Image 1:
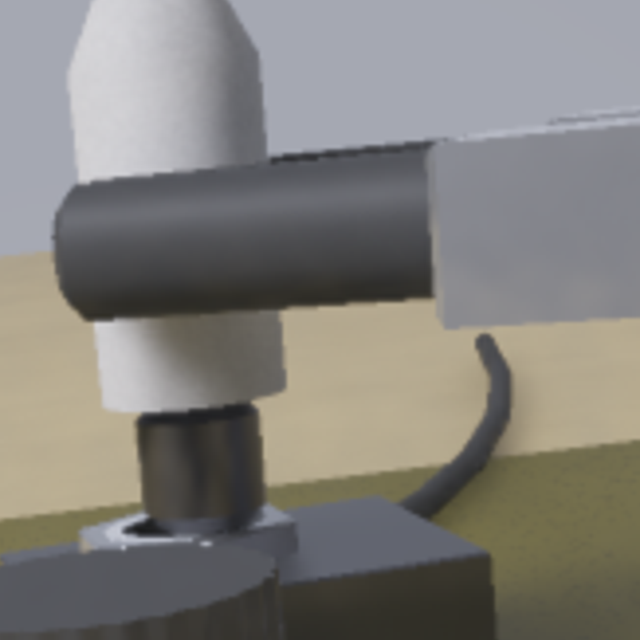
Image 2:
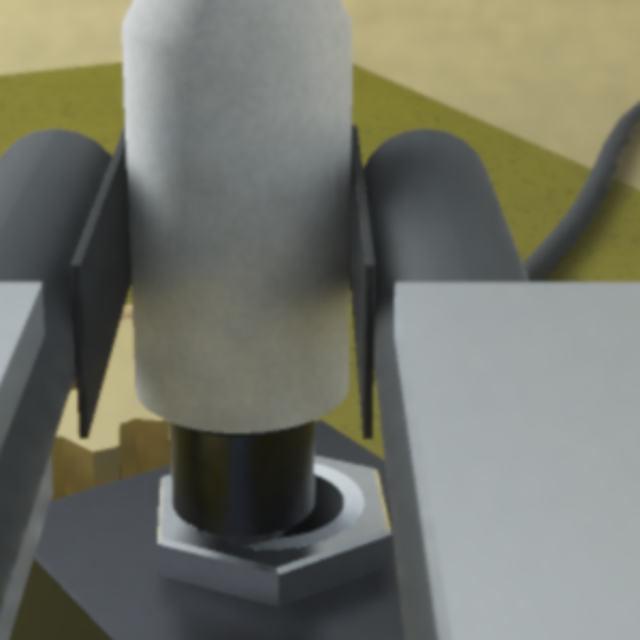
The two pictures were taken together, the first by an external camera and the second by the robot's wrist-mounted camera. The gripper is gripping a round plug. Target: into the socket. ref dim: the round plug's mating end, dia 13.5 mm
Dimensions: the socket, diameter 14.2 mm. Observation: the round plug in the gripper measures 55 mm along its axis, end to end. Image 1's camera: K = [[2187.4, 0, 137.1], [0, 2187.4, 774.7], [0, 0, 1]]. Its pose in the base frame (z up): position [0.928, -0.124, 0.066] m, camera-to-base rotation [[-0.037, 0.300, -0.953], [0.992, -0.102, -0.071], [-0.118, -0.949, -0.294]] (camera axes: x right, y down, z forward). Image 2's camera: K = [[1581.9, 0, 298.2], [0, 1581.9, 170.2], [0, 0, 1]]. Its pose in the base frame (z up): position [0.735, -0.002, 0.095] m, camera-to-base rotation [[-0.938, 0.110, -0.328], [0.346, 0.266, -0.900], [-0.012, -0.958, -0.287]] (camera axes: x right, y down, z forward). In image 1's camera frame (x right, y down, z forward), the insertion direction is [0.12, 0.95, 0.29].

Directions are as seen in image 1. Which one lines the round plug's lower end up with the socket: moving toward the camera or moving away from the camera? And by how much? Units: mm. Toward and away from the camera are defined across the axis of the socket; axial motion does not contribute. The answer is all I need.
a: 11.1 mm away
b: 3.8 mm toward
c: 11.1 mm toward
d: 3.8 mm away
d

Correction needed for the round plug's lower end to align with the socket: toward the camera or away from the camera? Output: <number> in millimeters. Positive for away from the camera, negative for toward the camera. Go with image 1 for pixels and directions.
3.8

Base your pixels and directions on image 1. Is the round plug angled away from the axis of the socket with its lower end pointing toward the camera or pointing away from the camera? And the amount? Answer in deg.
0 degrees

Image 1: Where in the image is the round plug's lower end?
(207, 525)

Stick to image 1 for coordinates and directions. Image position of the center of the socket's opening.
(185, 523)

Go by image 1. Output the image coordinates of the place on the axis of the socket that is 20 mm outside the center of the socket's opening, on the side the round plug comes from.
(164, 341)

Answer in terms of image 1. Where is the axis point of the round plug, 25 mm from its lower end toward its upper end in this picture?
(185, 291)

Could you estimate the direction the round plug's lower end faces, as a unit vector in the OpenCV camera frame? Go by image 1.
[0.10, 0.95, 0.29]

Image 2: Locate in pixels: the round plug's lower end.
(243, 518)

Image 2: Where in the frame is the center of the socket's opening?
(272, 502)

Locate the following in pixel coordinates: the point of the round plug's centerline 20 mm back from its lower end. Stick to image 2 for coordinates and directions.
(241, 323)

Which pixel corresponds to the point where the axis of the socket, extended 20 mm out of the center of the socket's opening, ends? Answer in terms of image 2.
(268, 310)

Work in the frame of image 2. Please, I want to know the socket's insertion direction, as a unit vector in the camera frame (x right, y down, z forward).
[0.01, 0.96, 0.29]

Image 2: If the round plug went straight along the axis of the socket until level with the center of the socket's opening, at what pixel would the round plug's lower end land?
(243, 521)

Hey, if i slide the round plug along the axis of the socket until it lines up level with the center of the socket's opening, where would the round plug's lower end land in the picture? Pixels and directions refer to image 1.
(207, 527)

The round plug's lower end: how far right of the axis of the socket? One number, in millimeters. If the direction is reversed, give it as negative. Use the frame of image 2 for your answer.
-2.8

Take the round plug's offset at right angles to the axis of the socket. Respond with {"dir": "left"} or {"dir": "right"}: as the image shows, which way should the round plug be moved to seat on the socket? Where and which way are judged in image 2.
{"dir": "right"}
